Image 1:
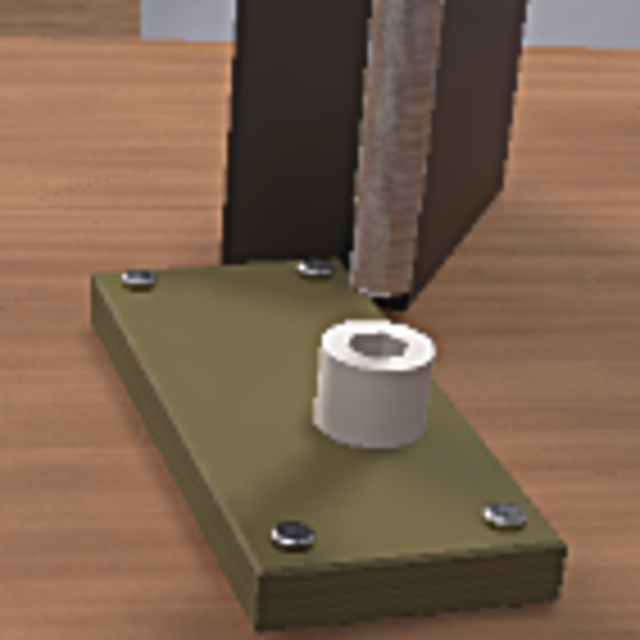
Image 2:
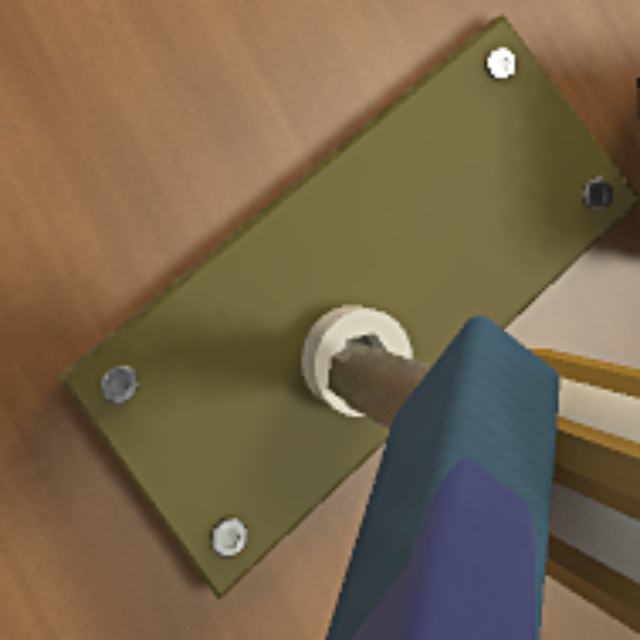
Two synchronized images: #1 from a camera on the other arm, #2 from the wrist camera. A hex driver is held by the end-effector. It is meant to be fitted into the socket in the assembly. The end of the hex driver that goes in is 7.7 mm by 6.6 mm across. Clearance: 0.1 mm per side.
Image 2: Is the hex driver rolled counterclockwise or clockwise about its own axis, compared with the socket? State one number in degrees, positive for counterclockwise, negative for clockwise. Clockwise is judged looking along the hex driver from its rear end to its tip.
16
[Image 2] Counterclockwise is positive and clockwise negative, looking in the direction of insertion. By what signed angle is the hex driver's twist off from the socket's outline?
+16°
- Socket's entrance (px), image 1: (378, 345)
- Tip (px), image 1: (380, 285)
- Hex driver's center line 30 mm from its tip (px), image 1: (405, 28)
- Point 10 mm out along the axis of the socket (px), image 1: (386, 266)
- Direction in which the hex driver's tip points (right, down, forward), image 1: [-0.06, 0.85, 0.52]
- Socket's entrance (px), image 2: (363, 362)
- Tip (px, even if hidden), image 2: (353, 373)
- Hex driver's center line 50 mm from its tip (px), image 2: (452, 415)
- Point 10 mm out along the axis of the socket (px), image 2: (379, 368)
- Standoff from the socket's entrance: 0.9 cm
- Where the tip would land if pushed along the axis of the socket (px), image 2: (339, 367)
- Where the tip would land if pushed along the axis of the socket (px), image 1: (372, 356)
